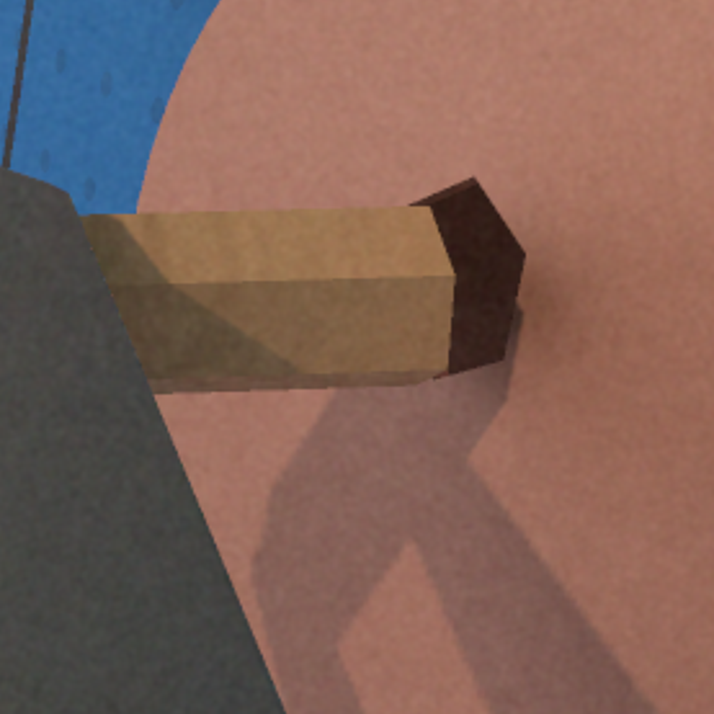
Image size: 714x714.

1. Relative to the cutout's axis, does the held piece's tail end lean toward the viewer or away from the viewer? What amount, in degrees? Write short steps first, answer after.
If it were straight, the held piece would be seen about 52° from end-on
It's seen about 71° from end-on
Its tail end leans 71 - 52 = 19° away from the viewer, so its tip points toward the viewer
=> Away, 19°
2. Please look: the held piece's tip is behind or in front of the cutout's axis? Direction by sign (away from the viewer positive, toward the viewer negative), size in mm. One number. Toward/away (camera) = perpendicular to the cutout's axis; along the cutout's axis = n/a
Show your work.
Tip at [422, 297], cutout at [453, 279]
Gap along the axis ≈ 4.3 mm
Pushed straight in, it lands at [469, 297]
Its miss has a component of 15.9 px toward the viewer
Scale that way ≈ 8.86 px/mm
Offset = 15.9 / 8.86 = 1.8 mm
=> -1.8
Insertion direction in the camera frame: [0.92, 0.01, 0.39]
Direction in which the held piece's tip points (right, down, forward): [1.00, -0.03, 0.07]
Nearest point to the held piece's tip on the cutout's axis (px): [406, 279]
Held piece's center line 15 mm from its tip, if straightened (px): [249, 297]
